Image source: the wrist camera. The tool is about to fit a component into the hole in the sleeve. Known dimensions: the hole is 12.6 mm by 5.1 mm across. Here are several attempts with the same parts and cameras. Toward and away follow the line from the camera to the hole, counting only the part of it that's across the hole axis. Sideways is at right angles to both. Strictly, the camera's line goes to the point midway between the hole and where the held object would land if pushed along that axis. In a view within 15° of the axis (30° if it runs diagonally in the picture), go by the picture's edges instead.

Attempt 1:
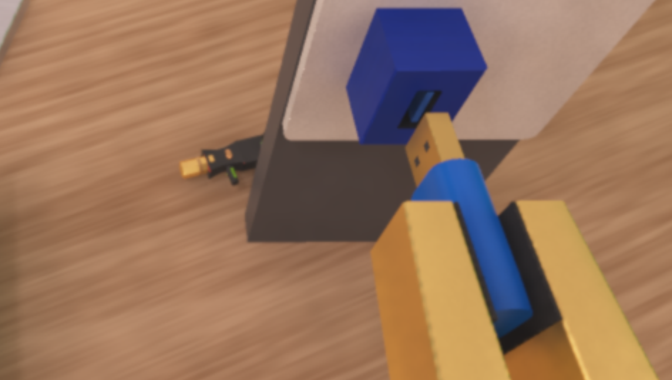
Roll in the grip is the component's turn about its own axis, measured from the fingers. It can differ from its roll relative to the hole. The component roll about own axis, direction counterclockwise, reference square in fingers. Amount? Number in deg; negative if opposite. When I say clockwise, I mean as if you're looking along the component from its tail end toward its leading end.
0
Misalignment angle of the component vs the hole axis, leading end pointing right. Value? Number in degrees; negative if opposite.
0
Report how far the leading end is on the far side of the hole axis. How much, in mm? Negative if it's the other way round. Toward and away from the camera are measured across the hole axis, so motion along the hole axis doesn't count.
0.0
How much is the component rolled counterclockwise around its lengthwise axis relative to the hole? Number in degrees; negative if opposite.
0

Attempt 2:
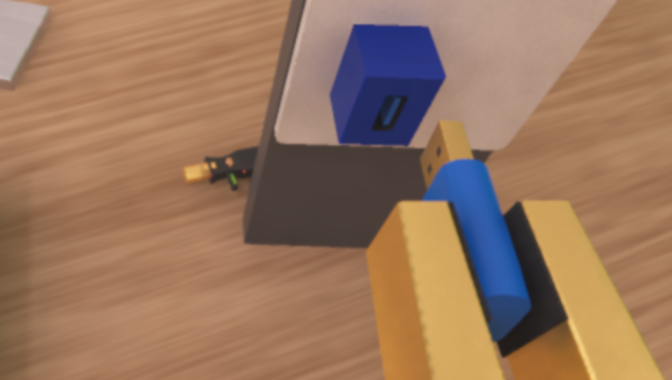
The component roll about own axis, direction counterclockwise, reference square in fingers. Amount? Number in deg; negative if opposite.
-1
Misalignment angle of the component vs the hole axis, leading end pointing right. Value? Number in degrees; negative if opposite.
2
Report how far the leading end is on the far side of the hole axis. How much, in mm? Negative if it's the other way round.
-7.7
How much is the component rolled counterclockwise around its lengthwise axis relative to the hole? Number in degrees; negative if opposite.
0

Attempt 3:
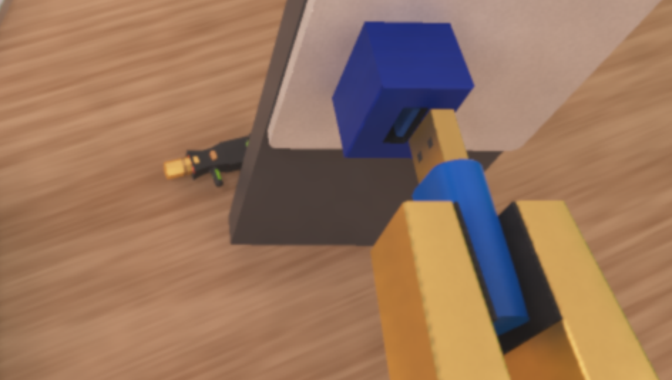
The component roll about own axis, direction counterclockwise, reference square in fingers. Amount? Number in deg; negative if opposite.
0
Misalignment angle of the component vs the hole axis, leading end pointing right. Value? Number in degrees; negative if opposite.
2
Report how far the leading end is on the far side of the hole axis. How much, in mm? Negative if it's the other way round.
-0.6
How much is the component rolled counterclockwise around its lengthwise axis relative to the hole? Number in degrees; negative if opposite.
2

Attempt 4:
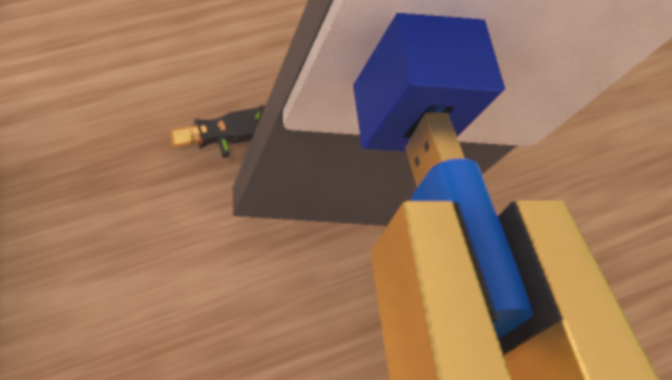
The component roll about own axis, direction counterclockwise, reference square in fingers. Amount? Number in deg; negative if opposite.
0
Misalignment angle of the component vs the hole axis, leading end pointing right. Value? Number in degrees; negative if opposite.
-5
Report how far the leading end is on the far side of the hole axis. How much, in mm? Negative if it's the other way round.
1.4
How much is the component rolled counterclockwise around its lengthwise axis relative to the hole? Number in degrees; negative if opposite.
4

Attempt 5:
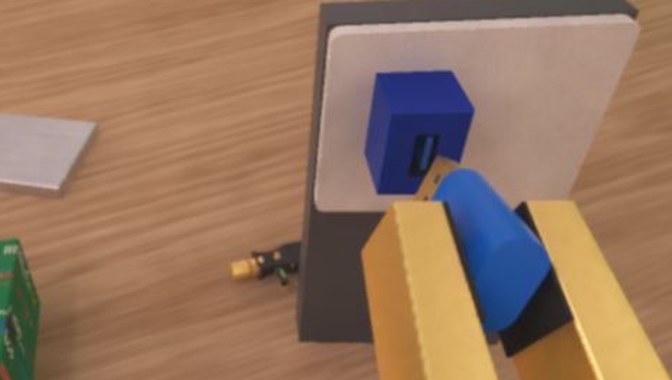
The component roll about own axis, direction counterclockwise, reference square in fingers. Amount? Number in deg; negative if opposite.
-19
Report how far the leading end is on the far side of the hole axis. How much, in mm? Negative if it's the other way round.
-3.1
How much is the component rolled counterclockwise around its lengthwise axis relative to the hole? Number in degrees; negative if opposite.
-21

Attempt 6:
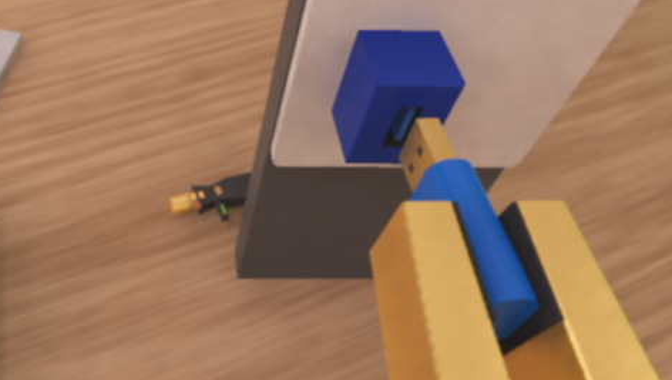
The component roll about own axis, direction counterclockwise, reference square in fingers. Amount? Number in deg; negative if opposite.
0
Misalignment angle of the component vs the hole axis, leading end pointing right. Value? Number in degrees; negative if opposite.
-1
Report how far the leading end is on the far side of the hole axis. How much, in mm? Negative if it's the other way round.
-1.2
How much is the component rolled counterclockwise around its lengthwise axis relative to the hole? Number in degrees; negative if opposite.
1

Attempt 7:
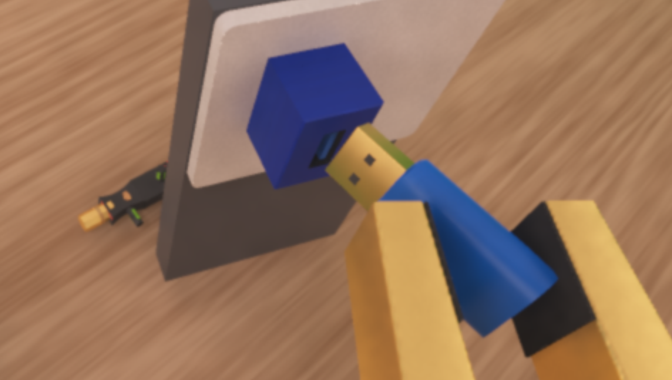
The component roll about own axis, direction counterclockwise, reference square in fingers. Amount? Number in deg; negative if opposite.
-25
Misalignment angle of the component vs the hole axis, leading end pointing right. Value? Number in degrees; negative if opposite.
-16
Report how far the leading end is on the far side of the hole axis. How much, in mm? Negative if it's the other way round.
-5.2
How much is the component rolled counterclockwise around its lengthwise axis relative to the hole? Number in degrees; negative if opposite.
-21
